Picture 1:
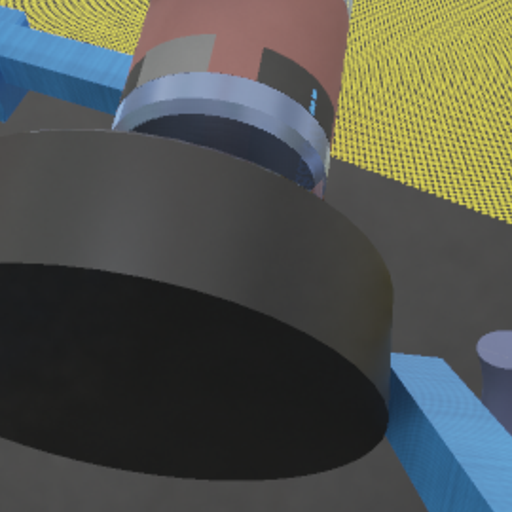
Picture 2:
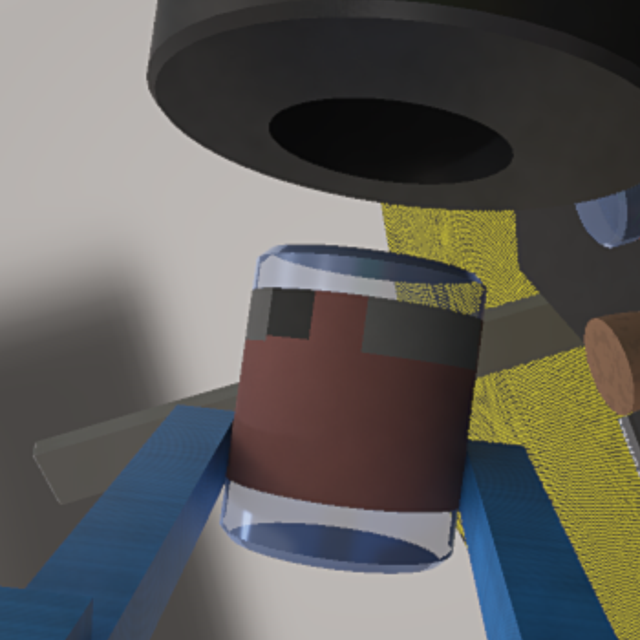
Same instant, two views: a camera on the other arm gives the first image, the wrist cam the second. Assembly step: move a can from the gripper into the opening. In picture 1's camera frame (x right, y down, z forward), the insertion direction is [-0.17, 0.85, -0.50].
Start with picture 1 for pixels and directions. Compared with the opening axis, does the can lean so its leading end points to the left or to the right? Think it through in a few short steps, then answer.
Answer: Leading end at [212, 179]
30 mm back along its center line: [238, 66]
If it were straight, that would be at [232, 67]
The difference has a component of 5.7 px to the right
At about 4.64 px/mm, that's 5.7 / 4.64 = 1.2 mm
Its back end leans asin(1.2 / 30) = 2° that way, so its leading end points to the left
=> left

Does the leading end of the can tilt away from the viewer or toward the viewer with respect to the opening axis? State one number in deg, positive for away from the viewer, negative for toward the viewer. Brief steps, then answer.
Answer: Leading end at [212, 179]
30 mm back along its center line: [238, 66]
If it were straight, that would be at [232, 67]
The difference has a component of 2.1 px toward the viewer
At about 3.22 px/mm, that's 2.1 / 3.22 = 0.7 mm
Its back end leans asin(0.7 / 30) = 1° that way, so its leading end points away from the viewer
=> 1

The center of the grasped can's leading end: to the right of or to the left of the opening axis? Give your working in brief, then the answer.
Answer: Leading end at [212, 179], opening at [161, 270]
Gap along the axis ≈ 21.3 mm
Pushed straight in, it lands at [197, 271]
Its miss has a component of 34.8 px to the right
Scale that way ≈ 5.33 px/mm
Offset = 34.8 / 5.33 = 6.5 mm
=> right

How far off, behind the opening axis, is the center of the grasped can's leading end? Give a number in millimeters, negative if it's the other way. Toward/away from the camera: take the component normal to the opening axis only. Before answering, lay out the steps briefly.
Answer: Picture 1: leading end at [212, 179], opening at [161, 270]
Picture 2: leading end at [373, 266], opening at [390, 146]
Let g be the gap along the axis, d the offset away from picture 1's camera, and s the offset to the right in picture 1
s ≈ 6.5 mm
In picture 1 it looks 19.8 mm out along the axis: 0.88 g - 0.48 d + 0.01 s = 19.8
In picture 2 it looks -0.5 mm across the axis (right is positive): 0.97 d + 0.23 s = -0.5
Solving: g = 21.3 mm, d = -2.1 mm
=> -2.1

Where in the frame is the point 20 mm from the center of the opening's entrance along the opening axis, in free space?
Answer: [178, 184]

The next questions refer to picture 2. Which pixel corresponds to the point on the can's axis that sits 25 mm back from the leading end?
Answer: [355, 395]

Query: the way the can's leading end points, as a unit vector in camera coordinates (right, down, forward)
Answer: [0.13, -0.99, 0.03]

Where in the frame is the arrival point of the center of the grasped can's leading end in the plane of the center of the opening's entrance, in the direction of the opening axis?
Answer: [386, 158]

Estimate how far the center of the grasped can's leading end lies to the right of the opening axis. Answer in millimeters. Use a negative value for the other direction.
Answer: -0.5
